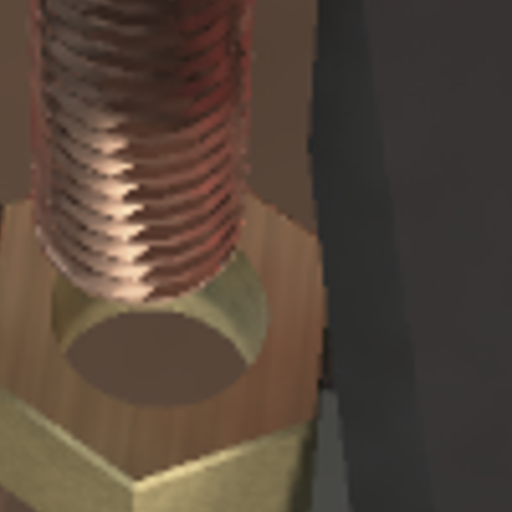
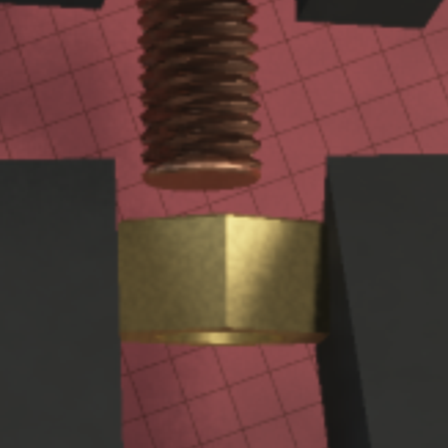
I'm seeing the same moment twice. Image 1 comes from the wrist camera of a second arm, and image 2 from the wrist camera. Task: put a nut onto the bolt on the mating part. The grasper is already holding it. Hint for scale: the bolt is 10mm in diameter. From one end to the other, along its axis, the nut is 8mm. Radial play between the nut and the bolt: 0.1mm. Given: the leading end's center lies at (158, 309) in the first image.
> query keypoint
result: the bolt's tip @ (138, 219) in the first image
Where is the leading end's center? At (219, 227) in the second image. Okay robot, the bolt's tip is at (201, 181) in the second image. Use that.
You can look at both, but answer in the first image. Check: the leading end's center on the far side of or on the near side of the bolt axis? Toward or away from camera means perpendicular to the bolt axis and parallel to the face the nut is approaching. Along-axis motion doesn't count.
near side
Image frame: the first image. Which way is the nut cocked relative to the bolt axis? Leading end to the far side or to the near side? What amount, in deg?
1.9° to the near side
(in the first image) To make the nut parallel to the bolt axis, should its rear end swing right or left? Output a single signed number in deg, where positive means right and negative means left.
1.0
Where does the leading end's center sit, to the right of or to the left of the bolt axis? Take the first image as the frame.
right
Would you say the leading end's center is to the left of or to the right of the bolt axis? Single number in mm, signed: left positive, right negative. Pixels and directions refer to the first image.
-1.0
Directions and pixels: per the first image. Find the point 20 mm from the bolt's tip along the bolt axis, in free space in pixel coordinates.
(136, 449)
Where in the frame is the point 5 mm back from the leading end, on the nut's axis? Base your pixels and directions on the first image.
(156, 365)
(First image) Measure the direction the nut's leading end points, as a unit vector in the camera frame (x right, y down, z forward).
[-0.02, -0.71, -0.70]
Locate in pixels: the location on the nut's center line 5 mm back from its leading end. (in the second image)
(220, 292)
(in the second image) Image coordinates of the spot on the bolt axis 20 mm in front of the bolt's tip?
(209, 437)
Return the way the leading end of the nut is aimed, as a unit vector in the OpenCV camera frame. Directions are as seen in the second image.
[0.01, -0.96, 0.27]
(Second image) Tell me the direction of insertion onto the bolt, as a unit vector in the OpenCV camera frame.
[-0.01, -0.95, 0.30]
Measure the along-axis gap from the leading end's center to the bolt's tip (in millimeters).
4.1
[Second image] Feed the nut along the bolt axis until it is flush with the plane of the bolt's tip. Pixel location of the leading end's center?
(218, 176)
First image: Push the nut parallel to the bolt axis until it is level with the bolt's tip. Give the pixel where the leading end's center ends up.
(159, 260)
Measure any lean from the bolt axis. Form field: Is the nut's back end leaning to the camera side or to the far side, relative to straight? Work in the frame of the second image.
The back end leans 1.7° to the far side.
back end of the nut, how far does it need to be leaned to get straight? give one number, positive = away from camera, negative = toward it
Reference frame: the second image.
-1.7°
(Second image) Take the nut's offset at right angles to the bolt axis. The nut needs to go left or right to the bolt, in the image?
Left
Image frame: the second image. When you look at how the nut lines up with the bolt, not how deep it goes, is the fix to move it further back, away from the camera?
Yes
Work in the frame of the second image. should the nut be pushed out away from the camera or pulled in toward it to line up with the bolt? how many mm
pushed out away from the camera, 2.0 mm
